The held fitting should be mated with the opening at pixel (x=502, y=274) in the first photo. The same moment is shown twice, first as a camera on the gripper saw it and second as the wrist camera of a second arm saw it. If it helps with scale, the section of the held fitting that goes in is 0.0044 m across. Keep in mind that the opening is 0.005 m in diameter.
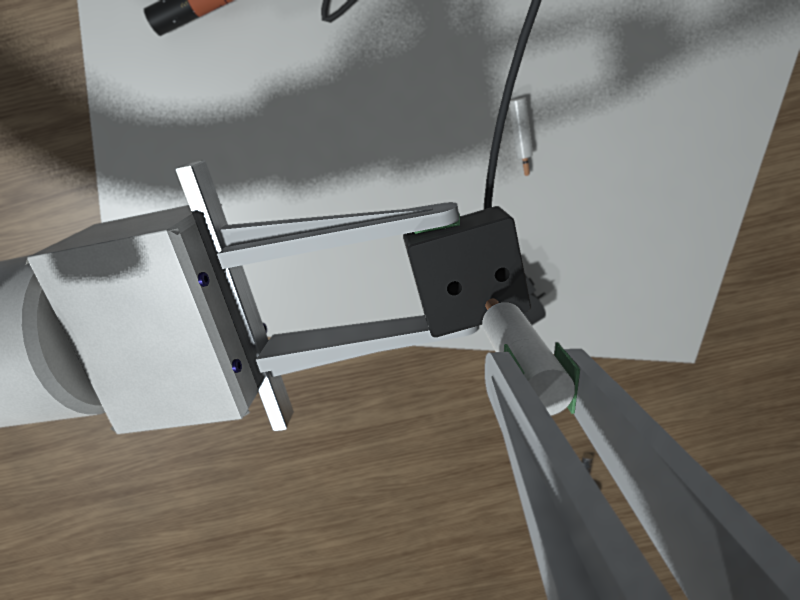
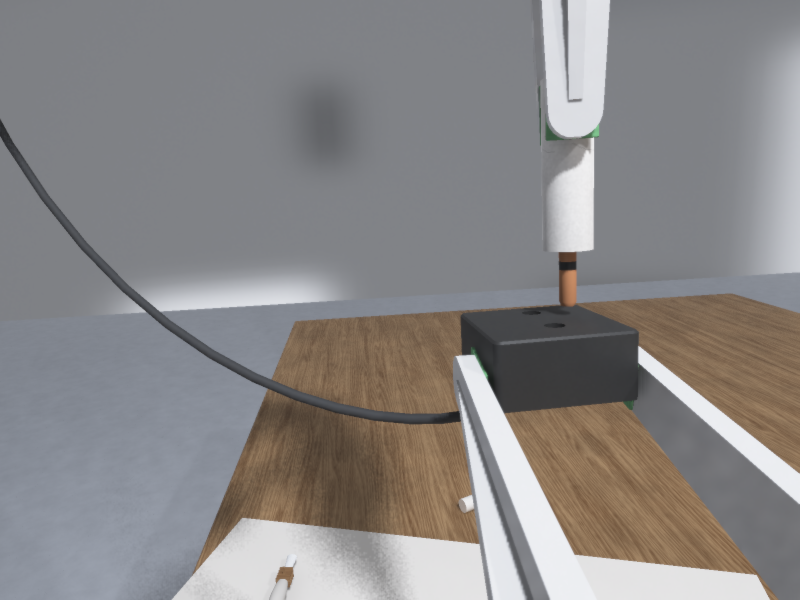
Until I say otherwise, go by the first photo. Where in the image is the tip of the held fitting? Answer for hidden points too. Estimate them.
[491, 303]
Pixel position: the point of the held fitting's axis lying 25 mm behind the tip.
[512, 336]
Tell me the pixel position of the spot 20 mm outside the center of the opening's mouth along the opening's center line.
[520, 297]
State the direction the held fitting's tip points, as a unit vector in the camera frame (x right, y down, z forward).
[-0.09, -0.37, 0.93]
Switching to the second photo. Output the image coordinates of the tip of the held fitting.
[567, 305]
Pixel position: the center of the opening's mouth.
[531, 312]
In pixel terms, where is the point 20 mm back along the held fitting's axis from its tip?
[567, 227]
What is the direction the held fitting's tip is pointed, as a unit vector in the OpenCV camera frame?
[0.06, 0.98, 0.17]
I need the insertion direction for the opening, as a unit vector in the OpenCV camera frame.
[0.06, 0.98, 0.17]
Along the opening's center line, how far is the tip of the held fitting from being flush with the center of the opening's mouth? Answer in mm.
2.5 mm
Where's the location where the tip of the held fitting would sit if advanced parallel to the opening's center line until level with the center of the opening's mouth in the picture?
[567, 314]
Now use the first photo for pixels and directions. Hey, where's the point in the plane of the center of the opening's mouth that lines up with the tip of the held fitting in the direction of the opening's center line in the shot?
[489, 300]
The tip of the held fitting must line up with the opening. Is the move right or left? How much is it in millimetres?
3.6 mm right
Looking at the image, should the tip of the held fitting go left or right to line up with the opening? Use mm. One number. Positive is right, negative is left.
3.6
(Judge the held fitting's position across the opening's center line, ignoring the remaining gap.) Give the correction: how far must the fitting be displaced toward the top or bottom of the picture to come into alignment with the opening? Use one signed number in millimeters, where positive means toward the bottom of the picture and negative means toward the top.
-8.9 mm
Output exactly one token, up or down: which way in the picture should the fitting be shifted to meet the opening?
up
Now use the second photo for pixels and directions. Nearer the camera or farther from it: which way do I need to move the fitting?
Farther from it.
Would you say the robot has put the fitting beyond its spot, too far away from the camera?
No
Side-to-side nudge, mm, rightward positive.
-9.2 mm
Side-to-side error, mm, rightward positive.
9.2 mm
